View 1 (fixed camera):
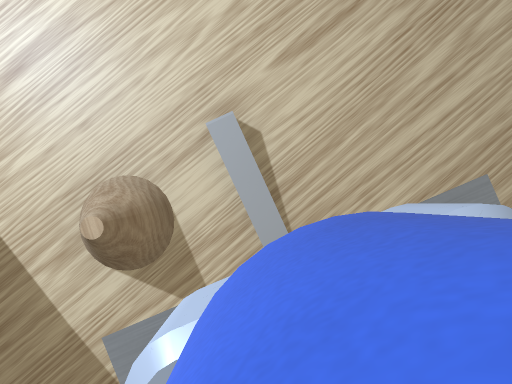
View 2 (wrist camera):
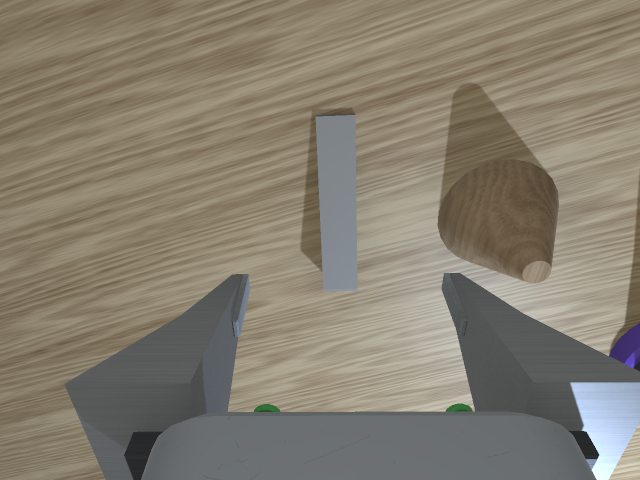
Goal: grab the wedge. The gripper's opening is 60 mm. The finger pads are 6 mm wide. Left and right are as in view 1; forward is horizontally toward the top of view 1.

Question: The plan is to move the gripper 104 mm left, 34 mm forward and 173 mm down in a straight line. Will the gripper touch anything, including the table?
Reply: Yes.
